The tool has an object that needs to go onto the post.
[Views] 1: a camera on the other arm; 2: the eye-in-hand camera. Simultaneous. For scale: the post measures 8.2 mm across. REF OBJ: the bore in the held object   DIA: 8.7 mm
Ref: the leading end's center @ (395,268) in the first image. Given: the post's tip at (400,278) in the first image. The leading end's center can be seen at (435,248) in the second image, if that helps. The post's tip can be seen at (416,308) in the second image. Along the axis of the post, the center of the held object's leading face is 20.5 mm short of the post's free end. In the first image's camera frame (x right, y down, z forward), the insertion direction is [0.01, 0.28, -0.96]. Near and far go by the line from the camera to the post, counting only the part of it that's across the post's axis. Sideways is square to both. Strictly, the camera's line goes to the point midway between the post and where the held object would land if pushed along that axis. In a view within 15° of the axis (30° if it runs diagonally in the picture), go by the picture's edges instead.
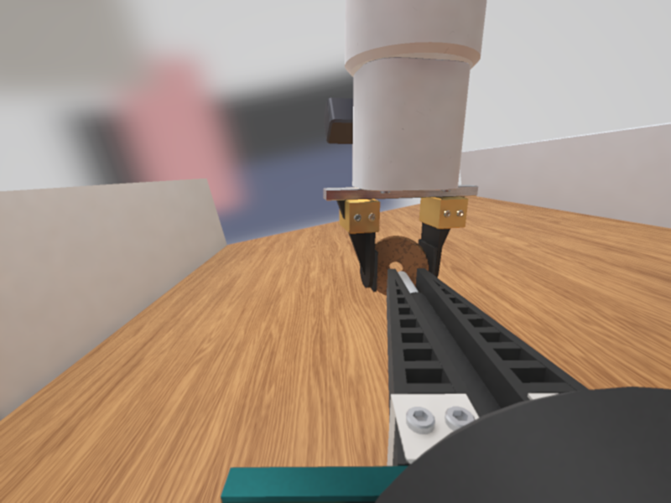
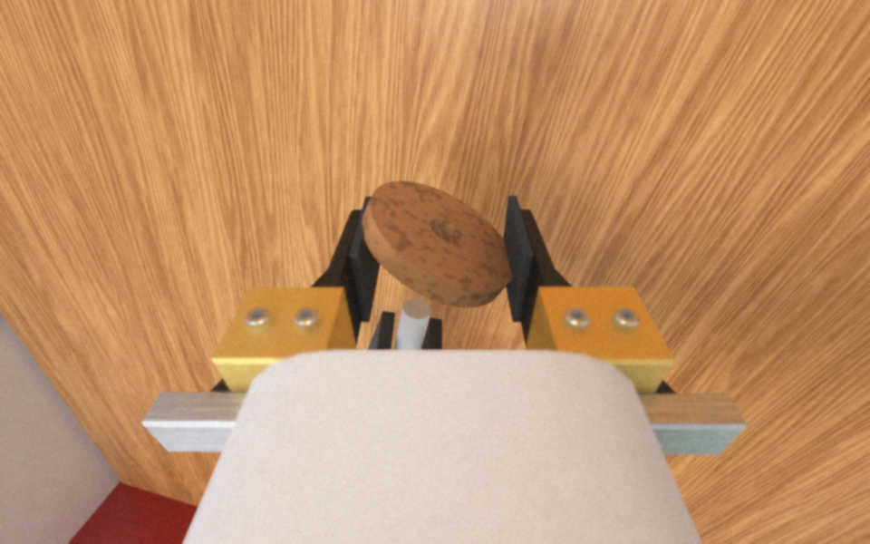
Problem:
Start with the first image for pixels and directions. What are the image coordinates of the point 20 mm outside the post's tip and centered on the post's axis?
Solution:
(393,266)
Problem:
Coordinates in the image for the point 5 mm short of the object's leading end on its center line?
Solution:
(396,266)
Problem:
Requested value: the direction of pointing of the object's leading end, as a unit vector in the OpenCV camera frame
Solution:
[-0.27, 0.27, -0.93]
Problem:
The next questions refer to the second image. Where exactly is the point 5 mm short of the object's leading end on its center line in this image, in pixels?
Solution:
(444,233)
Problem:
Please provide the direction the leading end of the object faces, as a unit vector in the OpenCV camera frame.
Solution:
[-0.45, 0.69, 0.57]
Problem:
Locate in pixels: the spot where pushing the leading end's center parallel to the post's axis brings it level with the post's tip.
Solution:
(421,305)
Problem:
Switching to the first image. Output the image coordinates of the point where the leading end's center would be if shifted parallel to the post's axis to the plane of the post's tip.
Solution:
(402,280)
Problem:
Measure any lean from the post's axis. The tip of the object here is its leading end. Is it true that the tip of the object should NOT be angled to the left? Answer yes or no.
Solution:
yes
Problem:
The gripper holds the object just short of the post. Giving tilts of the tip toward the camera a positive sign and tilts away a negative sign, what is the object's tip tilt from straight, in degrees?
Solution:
+8.5°
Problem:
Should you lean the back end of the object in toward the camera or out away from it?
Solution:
toward
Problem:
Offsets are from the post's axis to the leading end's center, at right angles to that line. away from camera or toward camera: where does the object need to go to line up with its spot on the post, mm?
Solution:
toward camera, 2.1 mm
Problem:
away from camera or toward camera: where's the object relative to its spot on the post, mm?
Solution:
away from camera, 2.1 mm
